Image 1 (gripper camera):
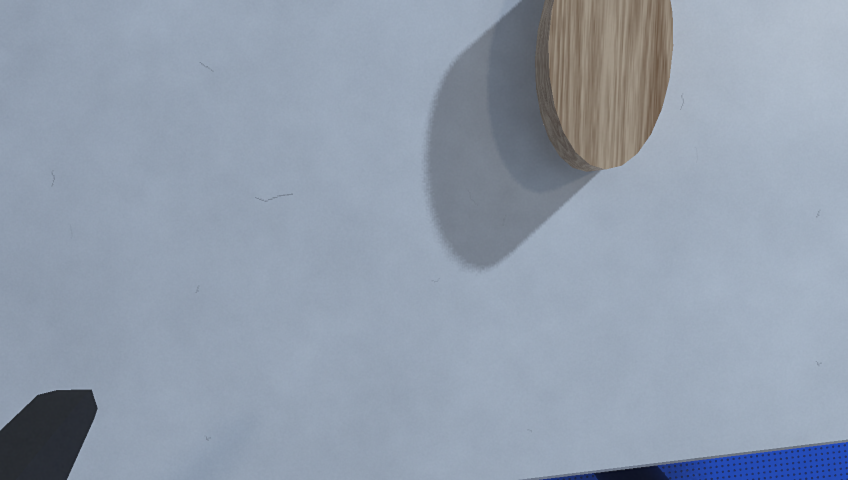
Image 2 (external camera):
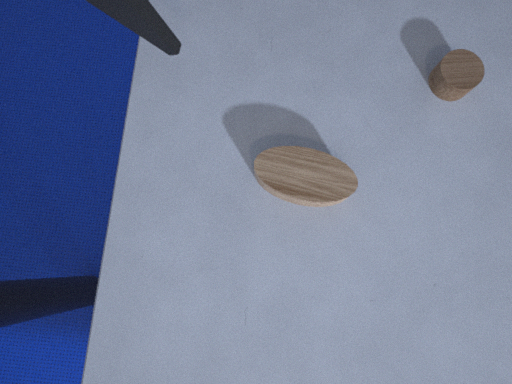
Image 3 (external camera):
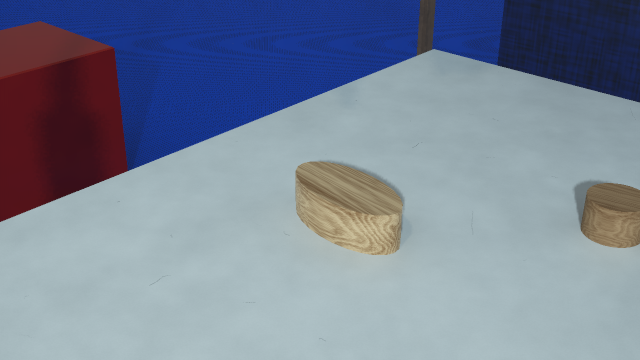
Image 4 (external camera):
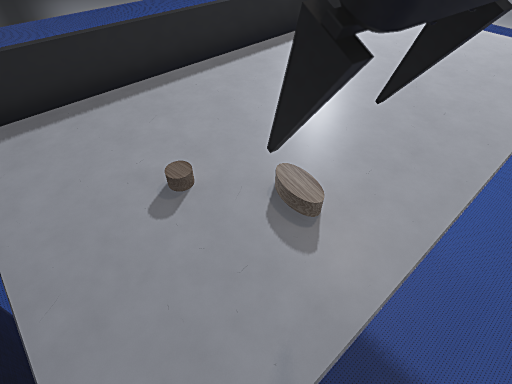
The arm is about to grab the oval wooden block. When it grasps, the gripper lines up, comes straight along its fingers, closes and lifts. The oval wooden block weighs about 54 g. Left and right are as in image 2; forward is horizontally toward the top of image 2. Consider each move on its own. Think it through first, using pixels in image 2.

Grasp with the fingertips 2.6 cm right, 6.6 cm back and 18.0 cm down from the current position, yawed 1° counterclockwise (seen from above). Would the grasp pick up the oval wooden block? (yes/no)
Open fingertips: (247, 227) and (268, 112)
Their height above the table: 0.7 cm
Way in: clear.
The fingers overlap it by 1.2 cm from their tips.
They meet a corner or a slope.
That's too steep for friction to hold.
Answer: no

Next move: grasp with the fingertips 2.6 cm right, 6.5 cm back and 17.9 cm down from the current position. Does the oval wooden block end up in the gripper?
Open fingertips: (246, 226) and (269, 112)
Their height above the table: 0.8 cm
Way in: clear.
The fingers overlap it by 1.2 cm from their tips.
They meet a corner or a slope.
That's too steep for friction to hold.
Answer: No

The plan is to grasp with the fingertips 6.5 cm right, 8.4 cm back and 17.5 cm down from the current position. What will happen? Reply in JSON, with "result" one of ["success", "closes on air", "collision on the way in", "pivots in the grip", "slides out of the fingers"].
Open fingertips: (290, 248) and (313, 130)
Their height above the table: 1.2 cm
Way in: clear.
The fingers overlap it by 1.9 cm from their tips.
Width at the pads: 4.5 cm
Once gripped, the pads press on it head-on.
Weight: about 54 g
Center of mass: (303, 177)
The pads can hold that.
Answer: {"result": "success"}
